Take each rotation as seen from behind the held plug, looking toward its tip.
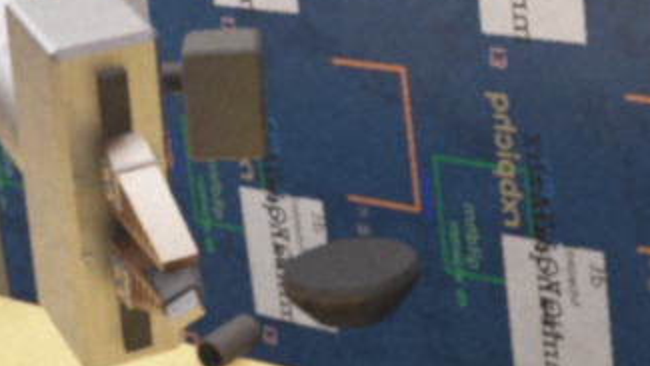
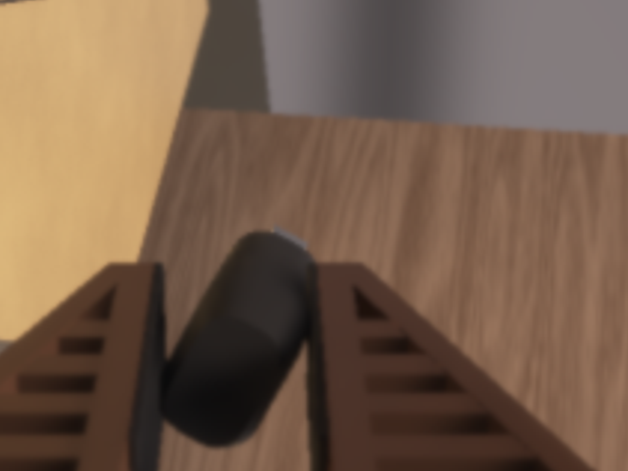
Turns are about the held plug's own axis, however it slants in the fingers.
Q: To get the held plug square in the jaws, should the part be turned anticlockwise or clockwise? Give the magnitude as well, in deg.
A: Anticlockwise, 28.4 degrees
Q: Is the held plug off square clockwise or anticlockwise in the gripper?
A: Clockwise
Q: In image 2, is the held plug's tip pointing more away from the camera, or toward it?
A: Away
